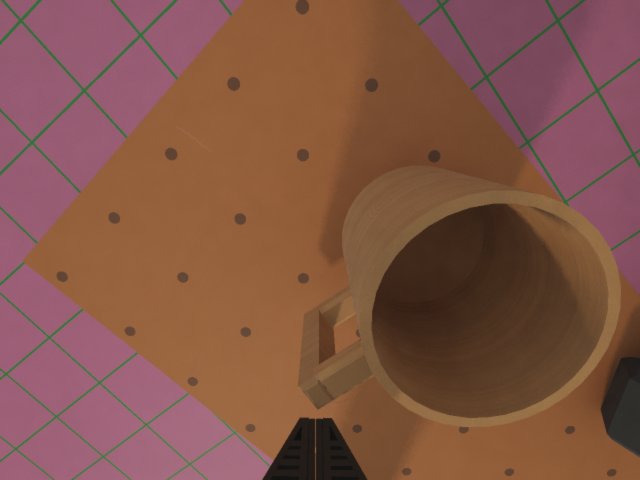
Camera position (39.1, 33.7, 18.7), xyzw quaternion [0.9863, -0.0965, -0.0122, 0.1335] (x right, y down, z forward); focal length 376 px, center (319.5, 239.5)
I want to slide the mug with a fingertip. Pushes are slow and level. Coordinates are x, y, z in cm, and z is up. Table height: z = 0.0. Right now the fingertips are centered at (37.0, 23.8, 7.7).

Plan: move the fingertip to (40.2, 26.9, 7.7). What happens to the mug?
It slides, and turns clockwise by about 10° (seen from above).

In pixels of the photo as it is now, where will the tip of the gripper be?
(392, 339)

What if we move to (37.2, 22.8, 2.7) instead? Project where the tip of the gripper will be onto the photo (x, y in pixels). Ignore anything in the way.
(325, 371)

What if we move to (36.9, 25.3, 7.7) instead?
(302, 396)

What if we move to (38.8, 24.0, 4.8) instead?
(356, 370)
